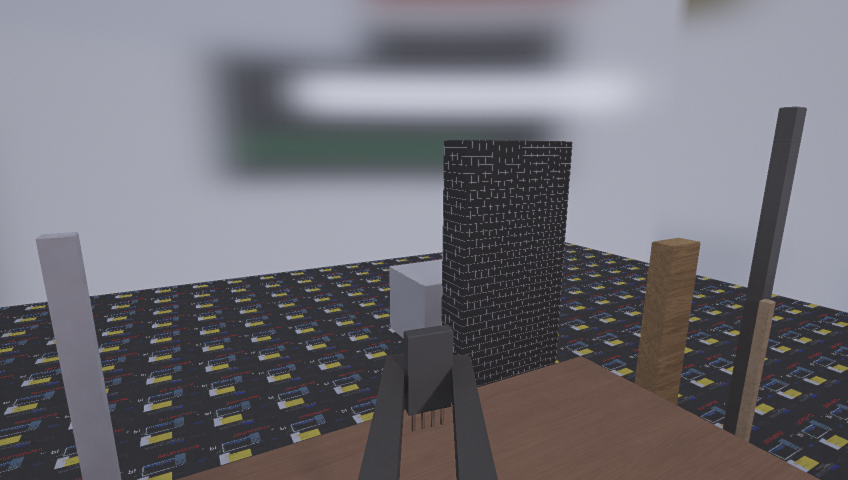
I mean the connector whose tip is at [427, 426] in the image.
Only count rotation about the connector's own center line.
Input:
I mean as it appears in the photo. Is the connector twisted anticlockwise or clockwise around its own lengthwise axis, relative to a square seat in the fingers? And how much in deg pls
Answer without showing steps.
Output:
anticlockwise, 19 degrees
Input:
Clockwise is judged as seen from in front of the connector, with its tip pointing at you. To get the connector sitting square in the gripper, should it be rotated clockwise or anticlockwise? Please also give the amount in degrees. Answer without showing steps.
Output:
anticlockwise, 19 degrees
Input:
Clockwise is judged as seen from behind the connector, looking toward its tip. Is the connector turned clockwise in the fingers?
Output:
no
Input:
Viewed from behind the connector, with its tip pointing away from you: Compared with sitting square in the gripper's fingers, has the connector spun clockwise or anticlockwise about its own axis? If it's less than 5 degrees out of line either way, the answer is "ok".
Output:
anticlockwise
